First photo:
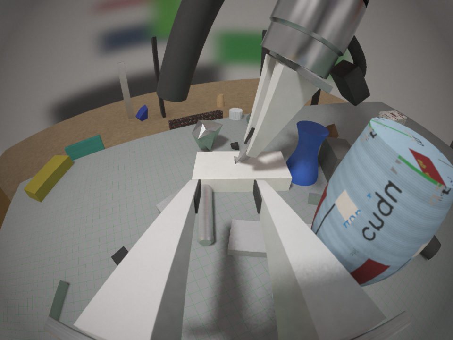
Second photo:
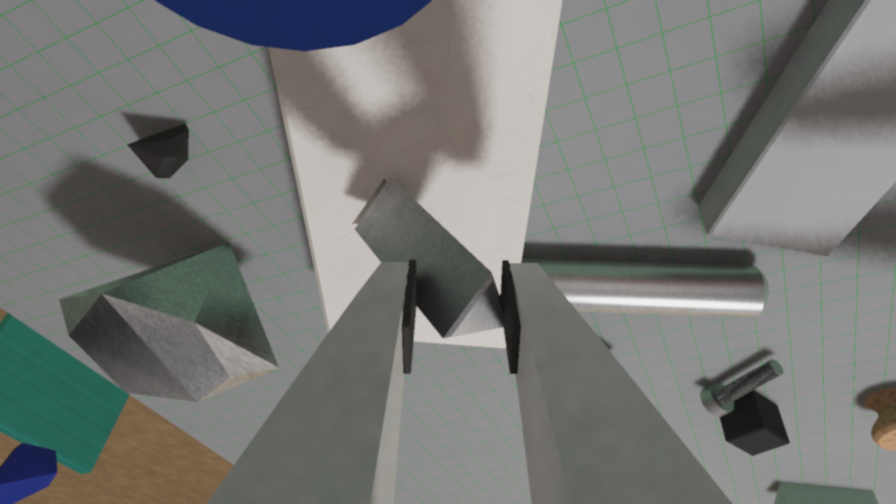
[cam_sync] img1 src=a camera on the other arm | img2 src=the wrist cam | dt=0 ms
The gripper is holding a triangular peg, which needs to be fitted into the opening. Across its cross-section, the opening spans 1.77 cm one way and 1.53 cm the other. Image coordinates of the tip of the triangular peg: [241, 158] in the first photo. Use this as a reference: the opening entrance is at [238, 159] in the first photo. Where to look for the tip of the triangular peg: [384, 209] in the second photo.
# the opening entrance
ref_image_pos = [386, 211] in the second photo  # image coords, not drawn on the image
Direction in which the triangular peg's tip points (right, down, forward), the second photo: [-0.49, -0.46, 0.74]
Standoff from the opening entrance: 3.0 mm
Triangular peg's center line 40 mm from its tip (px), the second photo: [472, 302]
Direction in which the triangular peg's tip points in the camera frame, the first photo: [-0.23, 0.28, 0.93]
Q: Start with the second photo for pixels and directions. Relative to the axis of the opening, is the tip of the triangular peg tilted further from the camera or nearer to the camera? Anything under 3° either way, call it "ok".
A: Further
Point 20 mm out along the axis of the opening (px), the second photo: [372, 274]
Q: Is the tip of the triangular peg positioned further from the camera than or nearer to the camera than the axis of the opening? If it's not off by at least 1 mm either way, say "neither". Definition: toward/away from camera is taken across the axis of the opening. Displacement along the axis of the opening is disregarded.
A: Nearer
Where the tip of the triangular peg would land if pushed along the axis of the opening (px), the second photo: [386, 200]
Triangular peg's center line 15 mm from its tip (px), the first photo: [245, 153]
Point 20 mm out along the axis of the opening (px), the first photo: [239, 146]
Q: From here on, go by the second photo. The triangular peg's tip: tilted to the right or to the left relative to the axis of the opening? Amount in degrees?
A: Left, 29°
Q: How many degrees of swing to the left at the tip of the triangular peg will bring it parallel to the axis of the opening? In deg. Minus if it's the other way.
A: -29
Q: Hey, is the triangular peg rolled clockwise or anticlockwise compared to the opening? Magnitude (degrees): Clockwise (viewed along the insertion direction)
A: Clockwise, 13°
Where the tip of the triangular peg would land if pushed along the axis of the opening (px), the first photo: [241, 160]
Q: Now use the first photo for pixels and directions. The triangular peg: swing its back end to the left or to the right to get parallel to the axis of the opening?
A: Left
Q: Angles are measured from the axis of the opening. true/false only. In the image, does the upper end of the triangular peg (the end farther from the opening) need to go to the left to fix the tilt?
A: true
